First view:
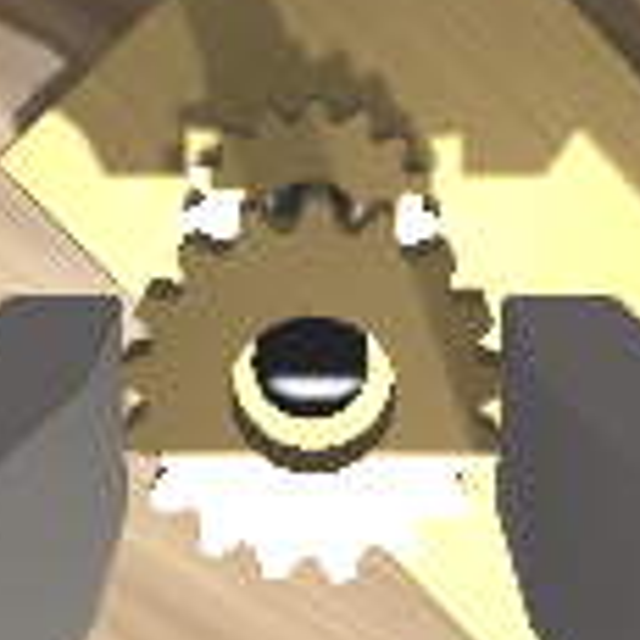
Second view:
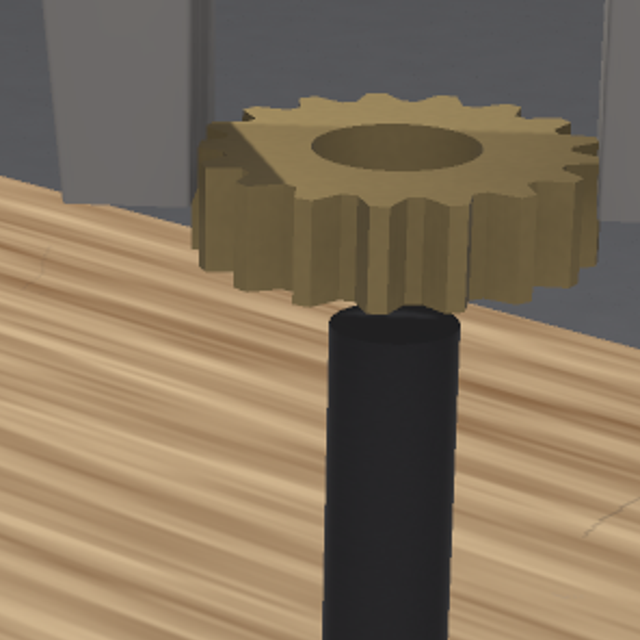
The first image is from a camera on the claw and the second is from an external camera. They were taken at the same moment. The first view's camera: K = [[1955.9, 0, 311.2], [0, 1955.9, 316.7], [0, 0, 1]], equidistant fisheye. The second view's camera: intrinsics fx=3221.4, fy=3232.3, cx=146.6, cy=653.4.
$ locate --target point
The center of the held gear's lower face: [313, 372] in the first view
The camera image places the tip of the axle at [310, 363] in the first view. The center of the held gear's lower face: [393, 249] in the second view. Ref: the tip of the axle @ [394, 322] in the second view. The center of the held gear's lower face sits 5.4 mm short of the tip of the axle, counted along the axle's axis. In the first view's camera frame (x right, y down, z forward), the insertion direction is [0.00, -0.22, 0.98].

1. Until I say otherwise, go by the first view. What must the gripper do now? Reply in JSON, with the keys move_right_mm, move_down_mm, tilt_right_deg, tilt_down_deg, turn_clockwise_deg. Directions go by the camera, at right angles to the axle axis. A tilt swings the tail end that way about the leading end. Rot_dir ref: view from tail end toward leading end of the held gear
{"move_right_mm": -0.2, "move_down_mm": 0.7, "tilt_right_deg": 0, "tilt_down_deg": 0, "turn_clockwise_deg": 0}

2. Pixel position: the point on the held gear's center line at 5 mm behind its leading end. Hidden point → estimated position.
[313, 389]

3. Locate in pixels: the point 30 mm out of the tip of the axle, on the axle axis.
[309, 481]

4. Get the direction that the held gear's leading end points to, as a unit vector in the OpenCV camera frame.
[0.00, -0.21, 0.98]

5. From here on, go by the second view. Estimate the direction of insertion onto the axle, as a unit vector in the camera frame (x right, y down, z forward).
[0.00, 0.91, 0.42]

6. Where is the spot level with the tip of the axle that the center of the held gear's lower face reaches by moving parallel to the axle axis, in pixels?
[391, 326]

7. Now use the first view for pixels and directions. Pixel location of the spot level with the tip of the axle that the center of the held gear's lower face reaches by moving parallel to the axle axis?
[313, 354]
